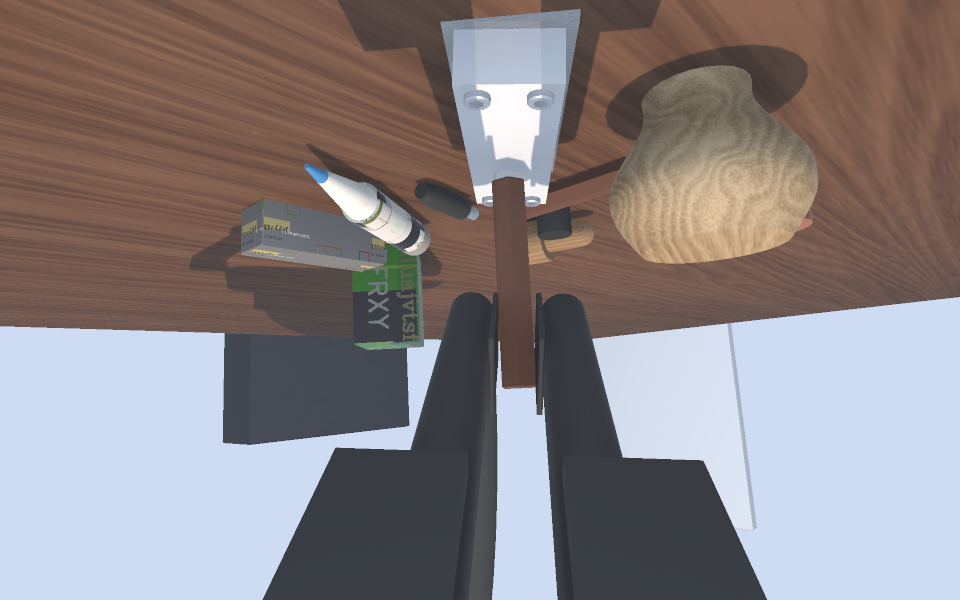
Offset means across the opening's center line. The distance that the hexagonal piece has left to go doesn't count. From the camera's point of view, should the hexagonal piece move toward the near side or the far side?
Toward the far side.
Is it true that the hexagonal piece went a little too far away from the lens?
No
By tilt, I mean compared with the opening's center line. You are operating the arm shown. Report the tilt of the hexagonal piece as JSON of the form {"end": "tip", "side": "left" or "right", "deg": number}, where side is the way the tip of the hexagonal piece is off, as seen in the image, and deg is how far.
{"end": "tip", "side": "left", "deg": 4}
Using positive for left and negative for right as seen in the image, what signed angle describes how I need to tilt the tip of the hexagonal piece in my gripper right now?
-4°
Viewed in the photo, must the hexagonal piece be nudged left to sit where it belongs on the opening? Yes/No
No
